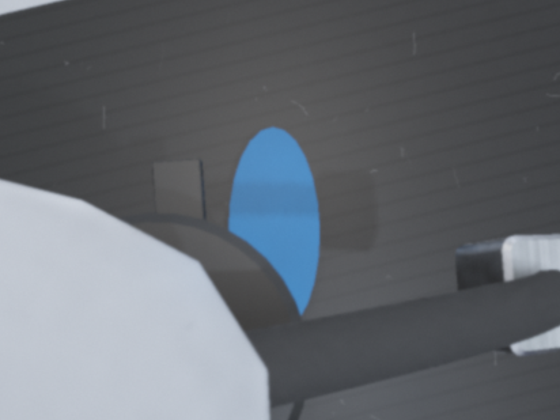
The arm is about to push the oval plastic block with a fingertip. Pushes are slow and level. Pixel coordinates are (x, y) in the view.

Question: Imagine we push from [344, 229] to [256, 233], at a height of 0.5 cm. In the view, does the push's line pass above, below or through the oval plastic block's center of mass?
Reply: Through it

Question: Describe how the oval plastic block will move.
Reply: It slides along with almost no turn.
